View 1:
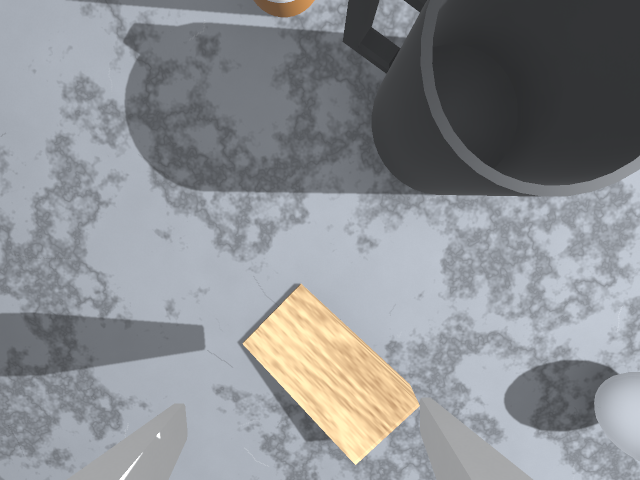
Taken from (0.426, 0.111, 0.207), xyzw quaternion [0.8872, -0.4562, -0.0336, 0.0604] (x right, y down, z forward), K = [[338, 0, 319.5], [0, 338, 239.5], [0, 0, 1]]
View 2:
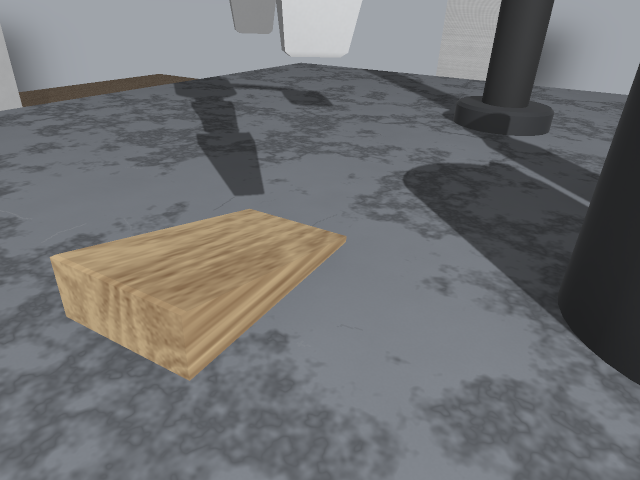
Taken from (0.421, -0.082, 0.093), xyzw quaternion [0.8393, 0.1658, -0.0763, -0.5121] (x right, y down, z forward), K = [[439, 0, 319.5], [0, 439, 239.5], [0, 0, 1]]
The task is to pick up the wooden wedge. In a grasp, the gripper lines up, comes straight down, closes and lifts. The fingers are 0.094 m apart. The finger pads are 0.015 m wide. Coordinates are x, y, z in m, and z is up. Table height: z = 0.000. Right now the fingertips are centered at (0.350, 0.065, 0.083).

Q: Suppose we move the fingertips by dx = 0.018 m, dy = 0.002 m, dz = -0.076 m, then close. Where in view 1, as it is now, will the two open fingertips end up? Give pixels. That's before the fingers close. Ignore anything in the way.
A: (247, 313) and (399, 309)

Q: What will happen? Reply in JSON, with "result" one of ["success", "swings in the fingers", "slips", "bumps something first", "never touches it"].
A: {"result": "slips"}

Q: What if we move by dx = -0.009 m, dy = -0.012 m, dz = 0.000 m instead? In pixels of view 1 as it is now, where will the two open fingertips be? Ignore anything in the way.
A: (198, 451) and (429, 446)

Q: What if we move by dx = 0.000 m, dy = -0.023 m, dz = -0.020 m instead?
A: (244, 417) and (445, 412)

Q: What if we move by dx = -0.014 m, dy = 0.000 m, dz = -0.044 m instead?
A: (204, 384) and (379, 380)
